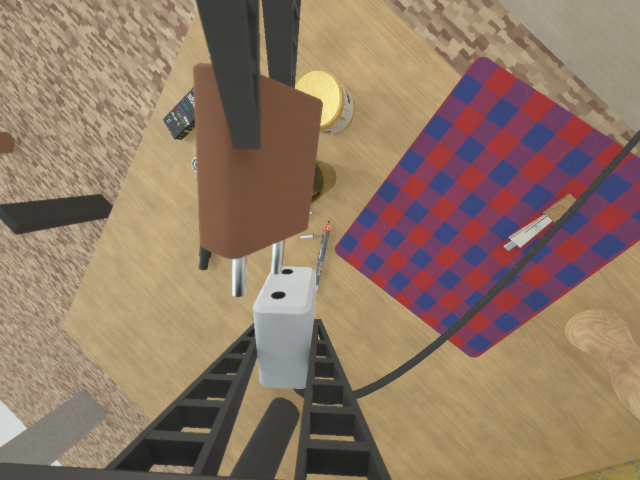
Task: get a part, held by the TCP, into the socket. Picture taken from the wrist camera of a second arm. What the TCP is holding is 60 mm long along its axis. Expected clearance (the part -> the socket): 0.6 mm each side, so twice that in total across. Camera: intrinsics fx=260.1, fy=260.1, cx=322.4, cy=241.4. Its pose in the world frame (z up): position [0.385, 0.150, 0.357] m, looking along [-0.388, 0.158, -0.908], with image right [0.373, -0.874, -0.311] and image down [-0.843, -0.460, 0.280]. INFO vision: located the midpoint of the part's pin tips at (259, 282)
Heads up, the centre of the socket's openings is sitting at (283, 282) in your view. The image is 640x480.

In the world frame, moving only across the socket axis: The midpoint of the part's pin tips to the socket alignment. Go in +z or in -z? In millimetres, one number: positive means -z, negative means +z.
14.7
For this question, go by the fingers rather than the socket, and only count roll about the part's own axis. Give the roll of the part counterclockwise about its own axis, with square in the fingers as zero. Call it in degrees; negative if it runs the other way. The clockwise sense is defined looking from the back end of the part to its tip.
-26
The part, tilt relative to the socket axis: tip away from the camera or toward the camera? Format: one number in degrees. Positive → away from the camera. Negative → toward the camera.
2
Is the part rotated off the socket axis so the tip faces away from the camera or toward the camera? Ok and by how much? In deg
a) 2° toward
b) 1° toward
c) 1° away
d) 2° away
d
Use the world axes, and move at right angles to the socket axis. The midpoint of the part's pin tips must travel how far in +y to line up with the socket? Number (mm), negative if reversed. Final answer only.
-1.2
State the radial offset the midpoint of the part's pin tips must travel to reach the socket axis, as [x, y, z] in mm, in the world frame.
[1.3, -1.2, -14.7]
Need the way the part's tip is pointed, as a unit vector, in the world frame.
[-0.97, -0.25, -0.03]
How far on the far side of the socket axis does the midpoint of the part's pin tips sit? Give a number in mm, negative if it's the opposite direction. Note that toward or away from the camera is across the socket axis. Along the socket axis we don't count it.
-11.9
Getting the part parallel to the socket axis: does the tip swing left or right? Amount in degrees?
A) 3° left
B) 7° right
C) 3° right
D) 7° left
B
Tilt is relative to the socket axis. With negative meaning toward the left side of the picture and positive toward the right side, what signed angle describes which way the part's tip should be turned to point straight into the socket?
+7°
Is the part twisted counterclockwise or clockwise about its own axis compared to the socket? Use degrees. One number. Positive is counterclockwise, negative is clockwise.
-26
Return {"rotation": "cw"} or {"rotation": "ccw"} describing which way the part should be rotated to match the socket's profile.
{"rotation": "ccw"}
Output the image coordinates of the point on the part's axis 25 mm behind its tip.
(263, 213)
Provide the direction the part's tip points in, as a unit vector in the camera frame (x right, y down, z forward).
[-0.14, 0.92, 0.36]
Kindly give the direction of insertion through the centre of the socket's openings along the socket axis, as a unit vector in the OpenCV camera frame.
[-0.02, 0.93, 0.35]
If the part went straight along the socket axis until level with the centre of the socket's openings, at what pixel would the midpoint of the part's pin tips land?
(260, 300)
